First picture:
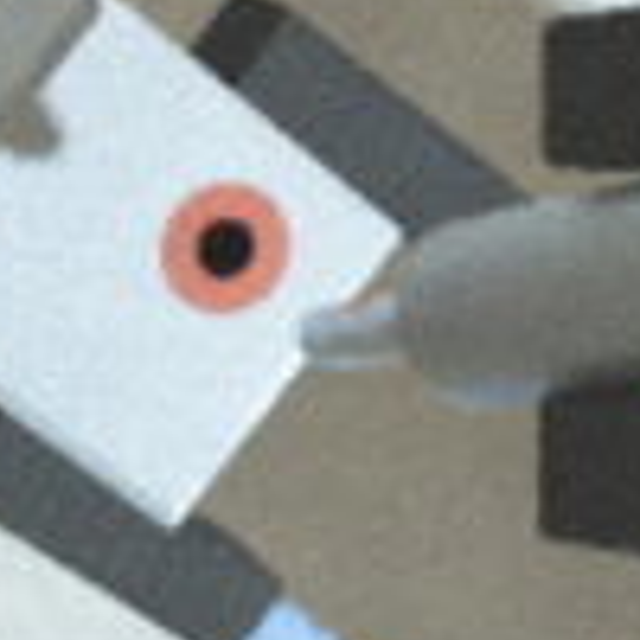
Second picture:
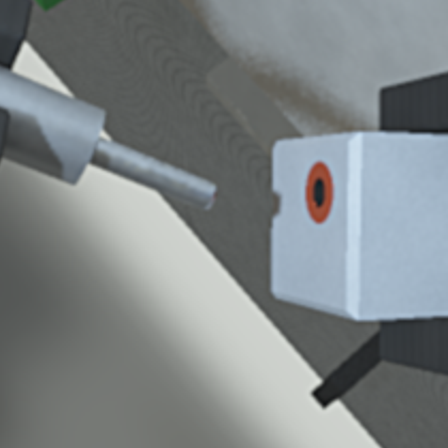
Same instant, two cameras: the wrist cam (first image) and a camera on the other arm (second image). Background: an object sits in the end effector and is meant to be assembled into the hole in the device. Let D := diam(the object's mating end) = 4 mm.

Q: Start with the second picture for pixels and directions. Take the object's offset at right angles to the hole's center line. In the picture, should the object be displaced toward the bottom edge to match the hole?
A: No
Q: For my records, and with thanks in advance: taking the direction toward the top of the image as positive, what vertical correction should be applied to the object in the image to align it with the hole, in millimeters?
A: +1 mm
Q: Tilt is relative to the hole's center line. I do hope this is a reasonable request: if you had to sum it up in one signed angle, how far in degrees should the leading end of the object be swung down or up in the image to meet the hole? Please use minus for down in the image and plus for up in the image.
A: +21°
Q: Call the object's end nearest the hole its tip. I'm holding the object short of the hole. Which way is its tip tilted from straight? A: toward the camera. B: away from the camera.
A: A
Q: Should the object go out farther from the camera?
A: Yes
